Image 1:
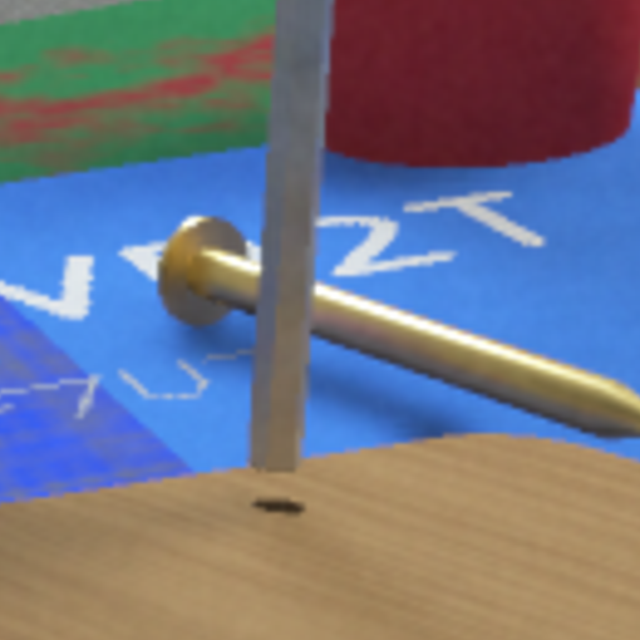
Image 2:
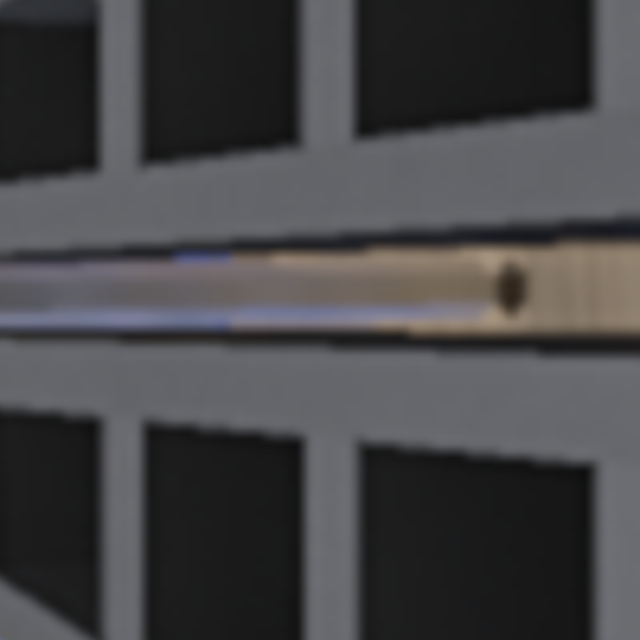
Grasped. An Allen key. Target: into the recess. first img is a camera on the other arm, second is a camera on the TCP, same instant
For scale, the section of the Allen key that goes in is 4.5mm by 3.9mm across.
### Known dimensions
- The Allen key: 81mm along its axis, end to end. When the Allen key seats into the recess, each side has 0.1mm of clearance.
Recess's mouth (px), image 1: (278, 506)
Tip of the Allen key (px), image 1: (274, 467)
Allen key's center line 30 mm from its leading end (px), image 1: (299, 93)
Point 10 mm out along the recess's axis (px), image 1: (290, 383)
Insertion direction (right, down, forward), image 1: [-0.08, 0.99, 0.14]
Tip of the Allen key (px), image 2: (481, 289)
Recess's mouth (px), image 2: (510, 288)
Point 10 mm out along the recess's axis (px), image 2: (397, 290)
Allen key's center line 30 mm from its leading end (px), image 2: (130, 294)
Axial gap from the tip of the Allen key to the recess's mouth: 3.3 mm
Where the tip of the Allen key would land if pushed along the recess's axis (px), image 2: (517, 288)
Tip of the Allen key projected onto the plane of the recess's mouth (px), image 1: (270, 507)

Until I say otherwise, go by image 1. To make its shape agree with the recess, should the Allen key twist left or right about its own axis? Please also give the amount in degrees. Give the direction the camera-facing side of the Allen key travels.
Unclear from this view: probably between 7 degrees left and 23 degrees right. I'd look again from closer, or from another side.

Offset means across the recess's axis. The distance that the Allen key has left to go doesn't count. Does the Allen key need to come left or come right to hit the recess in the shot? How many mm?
Right, 0.6 mm

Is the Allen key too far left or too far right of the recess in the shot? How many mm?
Left, 0.6 mm

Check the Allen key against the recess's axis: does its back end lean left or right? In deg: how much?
Left, 2 degrees

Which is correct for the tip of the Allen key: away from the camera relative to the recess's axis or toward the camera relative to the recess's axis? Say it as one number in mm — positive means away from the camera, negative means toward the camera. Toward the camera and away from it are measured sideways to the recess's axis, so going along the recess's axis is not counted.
-0.6

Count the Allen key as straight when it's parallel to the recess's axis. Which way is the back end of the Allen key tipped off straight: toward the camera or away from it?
The back end is tipped toward the camera.

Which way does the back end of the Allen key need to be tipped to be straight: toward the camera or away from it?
The back end needs to be tipped away from the camera.
